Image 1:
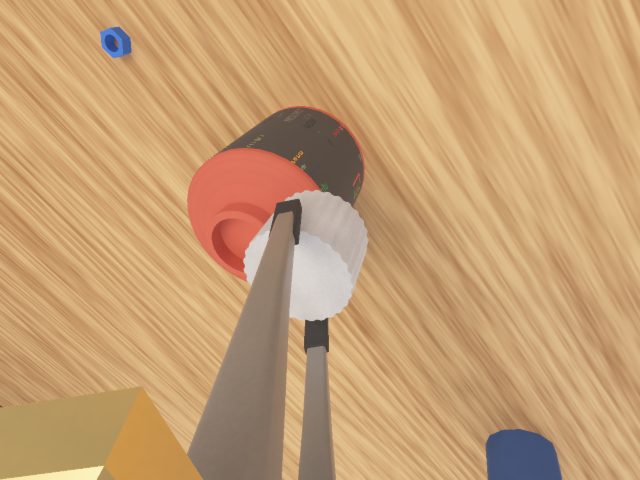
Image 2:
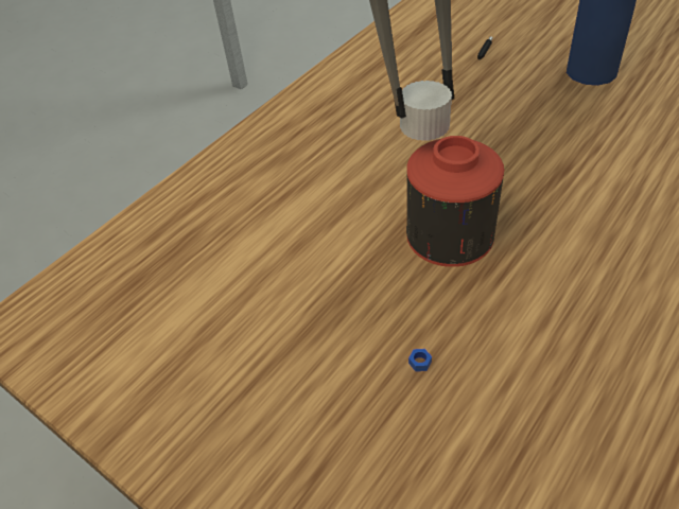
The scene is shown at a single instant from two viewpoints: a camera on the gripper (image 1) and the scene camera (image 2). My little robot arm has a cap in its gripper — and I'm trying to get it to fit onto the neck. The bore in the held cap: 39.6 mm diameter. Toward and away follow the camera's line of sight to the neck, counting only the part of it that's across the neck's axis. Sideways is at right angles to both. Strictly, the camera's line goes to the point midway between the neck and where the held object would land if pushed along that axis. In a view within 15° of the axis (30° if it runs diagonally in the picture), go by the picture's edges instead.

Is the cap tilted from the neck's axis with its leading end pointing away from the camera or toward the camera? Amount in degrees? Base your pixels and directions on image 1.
0°

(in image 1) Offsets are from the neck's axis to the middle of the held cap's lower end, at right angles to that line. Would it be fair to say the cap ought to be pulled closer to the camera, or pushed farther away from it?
pushed

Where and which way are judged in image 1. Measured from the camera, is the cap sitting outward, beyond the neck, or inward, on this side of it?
Inward
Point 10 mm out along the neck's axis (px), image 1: [231, 258]
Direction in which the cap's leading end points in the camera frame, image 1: [0.28, -0.53, 0.80]
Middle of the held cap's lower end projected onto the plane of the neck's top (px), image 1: [319, 234]
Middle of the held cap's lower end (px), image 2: [424, 125]
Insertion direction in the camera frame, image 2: [0.07, 0.67, 0.74]
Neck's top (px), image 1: [241, 246]
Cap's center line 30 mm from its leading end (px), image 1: [297, 275]
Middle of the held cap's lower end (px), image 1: [319, 234]
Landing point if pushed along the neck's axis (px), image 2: [424, 125]
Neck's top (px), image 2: [456, 148]

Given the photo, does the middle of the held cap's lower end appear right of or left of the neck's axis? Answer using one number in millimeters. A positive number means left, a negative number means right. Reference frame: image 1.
-26.6

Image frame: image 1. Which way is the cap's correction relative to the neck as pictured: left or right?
Left

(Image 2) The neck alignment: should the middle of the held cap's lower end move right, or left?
Right

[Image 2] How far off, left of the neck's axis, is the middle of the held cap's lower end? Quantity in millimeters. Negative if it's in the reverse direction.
27.8

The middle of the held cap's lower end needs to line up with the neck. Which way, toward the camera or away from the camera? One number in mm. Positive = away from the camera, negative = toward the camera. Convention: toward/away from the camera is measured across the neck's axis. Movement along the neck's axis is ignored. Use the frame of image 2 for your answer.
-31.5

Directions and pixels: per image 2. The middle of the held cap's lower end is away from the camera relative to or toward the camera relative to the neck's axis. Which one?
Away
